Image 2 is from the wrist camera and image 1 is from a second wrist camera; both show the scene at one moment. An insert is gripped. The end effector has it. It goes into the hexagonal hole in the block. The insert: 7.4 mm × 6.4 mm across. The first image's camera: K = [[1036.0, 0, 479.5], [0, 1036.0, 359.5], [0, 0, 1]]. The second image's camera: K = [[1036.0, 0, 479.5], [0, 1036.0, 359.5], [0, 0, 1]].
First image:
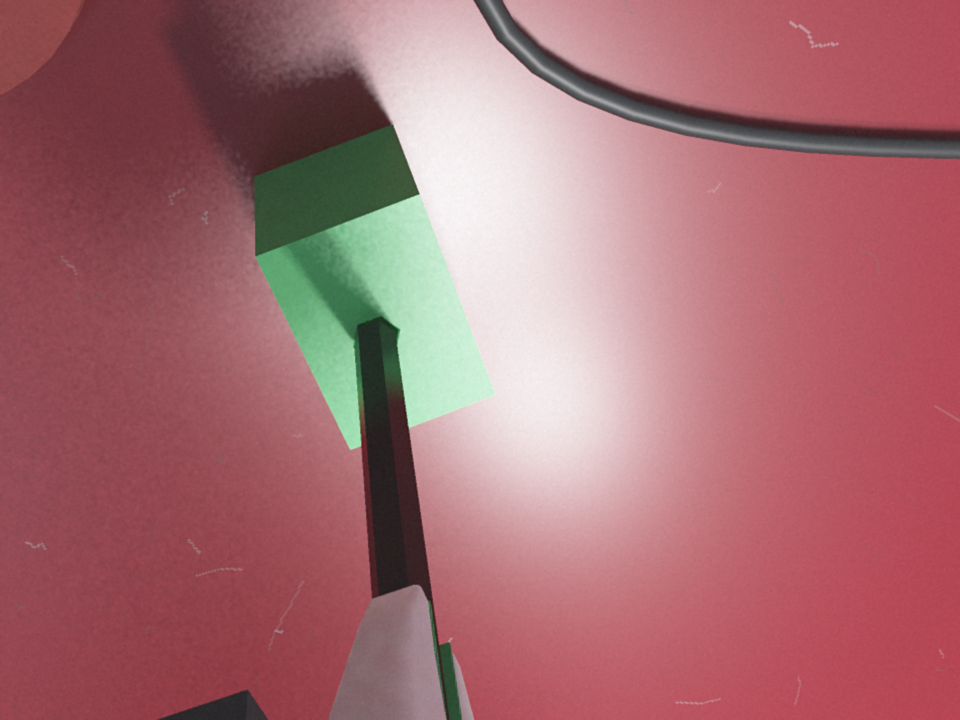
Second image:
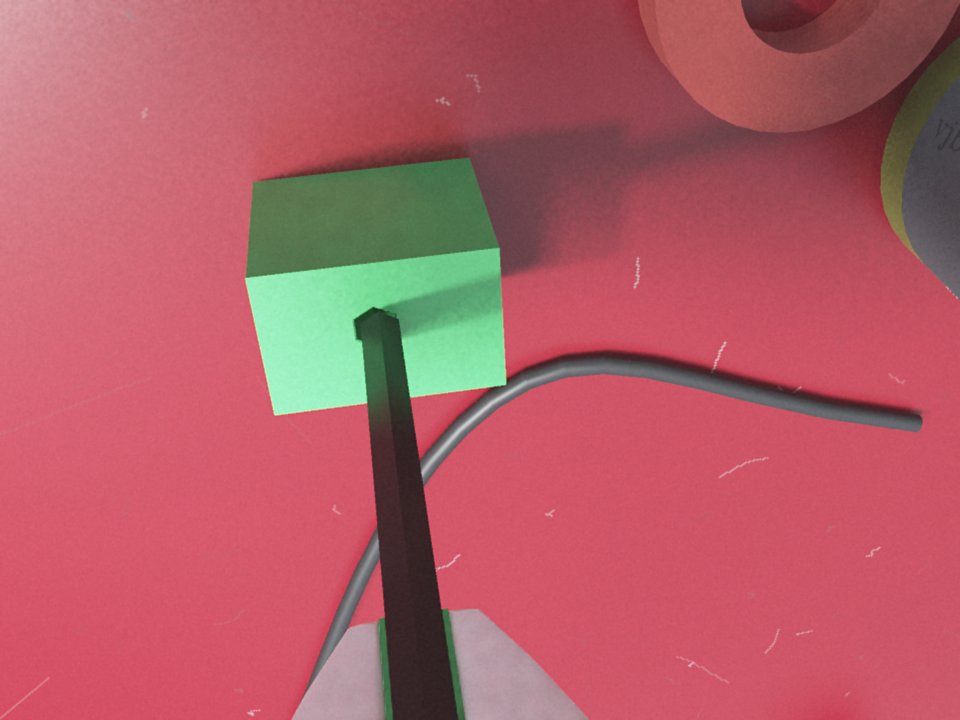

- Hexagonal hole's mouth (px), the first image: (376, 338)
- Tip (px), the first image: (374, 339)
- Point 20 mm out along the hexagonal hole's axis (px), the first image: (390, 401)
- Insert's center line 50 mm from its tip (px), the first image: (395, 539)
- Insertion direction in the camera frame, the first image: [-0.19, -0.50, 0.84]
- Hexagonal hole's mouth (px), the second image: (376, 327)
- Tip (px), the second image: (380, 330)
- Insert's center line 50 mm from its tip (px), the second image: (403, 528)
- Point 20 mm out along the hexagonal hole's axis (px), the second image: (384, 398)
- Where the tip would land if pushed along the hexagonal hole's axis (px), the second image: (380, 326)
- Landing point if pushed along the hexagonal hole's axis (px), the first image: (373, 335)

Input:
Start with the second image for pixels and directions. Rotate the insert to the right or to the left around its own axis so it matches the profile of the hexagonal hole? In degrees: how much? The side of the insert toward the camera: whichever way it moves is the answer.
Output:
0 deg

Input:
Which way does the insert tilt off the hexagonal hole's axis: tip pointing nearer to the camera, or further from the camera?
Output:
Further

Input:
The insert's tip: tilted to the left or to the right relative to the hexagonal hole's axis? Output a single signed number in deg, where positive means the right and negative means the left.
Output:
0

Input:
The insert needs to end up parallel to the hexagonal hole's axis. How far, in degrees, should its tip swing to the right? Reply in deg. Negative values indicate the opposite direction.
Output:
0

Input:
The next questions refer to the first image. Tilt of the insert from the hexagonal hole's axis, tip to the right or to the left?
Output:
Right

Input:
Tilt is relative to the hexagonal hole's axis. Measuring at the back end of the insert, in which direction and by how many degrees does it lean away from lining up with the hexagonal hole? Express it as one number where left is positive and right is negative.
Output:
+3°
